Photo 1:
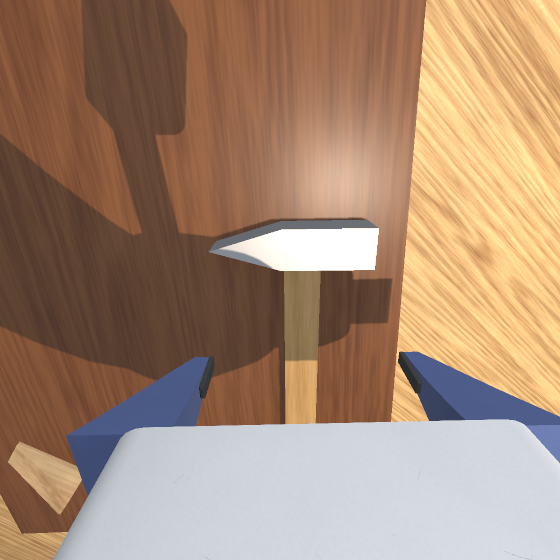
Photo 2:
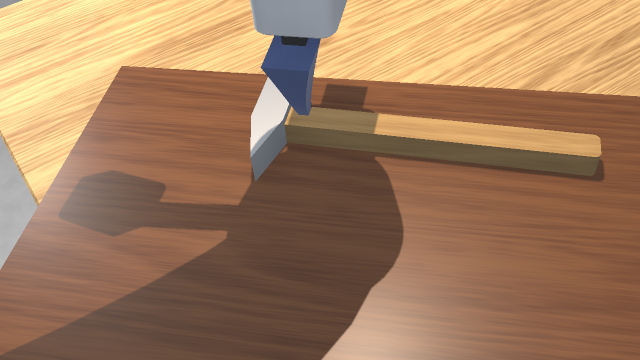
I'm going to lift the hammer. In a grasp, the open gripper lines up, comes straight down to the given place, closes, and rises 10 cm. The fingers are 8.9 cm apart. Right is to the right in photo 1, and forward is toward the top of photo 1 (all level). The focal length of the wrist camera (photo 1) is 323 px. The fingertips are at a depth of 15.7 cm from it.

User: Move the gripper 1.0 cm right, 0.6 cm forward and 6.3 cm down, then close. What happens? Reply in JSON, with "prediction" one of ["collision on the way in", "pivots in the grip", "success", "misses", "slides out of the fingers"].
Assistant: {"prediction": "success"}

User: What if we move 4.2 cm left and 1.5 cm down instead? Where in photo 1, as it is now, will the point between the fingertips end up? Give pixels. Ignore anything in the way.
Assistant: (224, 342)

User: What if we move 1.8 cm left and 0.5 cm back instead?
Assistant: (268, 366)

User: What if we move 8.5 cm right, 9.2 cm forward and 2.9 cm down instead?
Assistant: (489, 155)

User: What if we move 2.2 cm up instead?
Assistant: (309, 389)

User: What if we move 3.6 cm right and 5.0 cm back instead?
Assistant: (369, 436)

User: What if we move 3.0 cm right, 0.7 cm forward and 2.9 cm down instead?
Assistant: (356, 318)

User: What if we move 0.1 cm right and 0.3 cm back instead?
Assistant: (307, 364)

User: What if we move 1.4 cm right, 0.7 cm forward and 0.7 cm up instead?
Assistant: (337, 355)
